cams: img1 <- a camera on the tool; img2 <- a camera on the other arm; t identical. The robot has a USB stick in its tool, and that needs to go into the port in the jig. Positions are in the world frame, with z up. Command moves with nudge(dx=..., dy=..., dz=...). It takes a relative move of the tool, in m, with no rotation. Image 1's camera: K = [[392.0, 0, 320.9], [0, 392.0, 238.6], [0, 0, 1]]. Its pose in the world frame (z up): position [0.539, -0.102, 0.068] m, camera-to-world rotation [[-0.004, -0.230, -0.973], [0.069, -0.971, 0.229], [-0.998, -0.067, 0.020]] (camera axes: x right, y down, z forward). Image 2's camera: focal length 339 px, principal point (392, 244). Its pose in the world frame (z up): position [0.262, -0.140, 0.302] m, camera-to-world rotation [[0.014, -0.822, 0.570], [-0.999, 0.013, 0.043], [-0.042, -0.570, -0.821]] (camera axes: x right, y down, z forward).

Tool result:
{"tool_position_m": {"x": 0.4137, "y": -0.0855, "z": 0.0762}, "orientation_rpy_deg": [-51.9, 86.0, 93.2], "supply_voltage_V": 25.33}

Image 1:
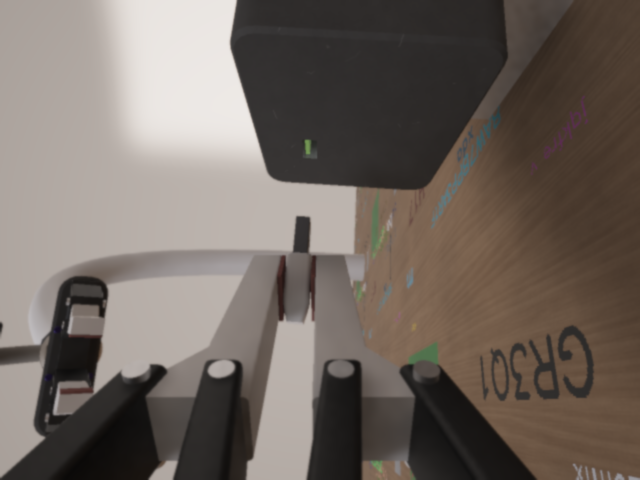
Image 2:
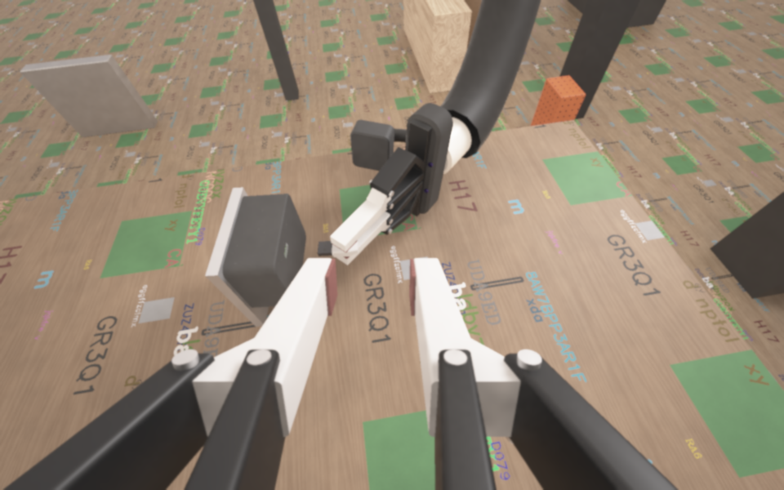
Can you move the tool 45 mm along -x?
nudge(dx=-0.0450, dy=0.0000, dz=0.0000)
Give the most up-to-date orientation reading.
[-51.9, 86.0, 93.2]
